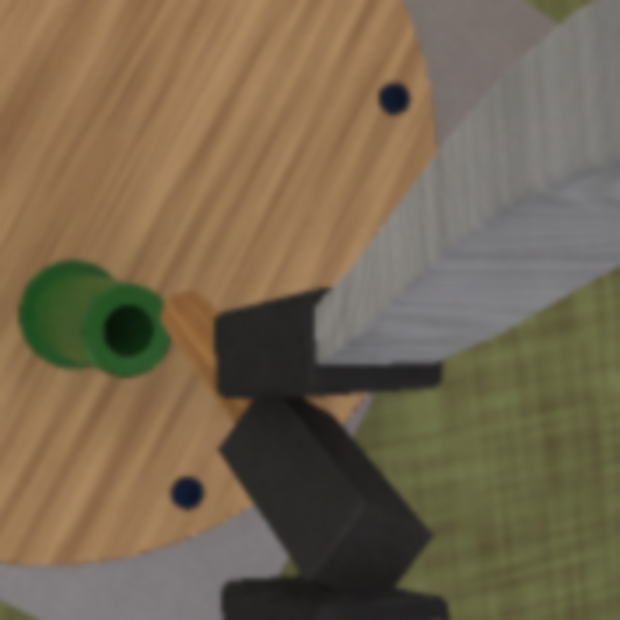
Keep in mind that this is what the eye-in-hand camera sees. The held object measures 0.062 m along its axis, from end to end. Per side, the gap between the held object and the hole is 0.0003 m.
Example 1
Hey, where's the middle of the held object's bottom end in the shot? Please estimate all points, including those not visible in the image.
[184, 311]
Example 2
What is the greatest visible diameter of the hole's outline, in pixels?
53
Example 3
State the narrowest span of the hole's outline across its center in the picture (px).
51
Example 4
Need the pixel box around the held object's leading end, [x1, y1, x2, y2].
[165, 293, 203, 329]
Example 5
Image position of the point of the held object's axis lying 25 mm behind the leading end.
[248, 395]
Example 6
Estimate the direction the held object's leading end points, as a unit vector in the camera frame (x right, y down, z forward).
[-0.22, -0.41, 0.88]
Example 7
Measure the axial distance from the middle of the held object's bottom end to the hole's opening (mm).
12
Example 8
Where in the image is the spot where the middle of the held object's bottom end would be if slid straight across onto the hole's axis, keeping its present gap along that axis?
[154, 338]
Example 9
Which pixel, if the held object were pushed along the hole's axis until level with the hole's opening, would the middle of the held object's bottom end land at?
[157, 305]
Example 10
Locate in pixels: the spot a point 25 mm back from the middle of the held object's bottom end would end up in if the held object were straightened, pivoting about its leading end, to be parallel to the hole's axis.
[250, 326]
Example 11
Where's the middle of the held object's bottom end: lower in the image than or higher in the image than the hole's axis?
higher
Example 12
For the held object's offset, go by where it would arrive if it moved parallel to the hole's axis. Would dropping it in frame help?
Yes
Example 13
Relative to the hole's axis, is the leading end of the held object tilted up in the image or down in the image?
up
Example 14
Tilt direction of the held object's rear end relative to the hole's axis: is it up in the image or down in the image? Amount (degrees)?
18° down
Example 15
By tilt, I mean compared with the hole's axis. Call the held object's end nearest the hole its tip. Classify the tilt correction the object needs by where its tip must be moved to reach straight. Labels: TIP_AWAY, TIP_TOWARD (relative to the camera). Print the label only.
TIP_AWAY
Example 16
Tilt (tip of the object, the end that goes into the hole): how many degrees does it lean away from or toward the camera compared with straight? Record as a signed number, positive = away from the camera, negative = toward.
-6°
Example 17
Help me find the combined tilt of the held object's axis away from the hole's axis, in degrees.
19
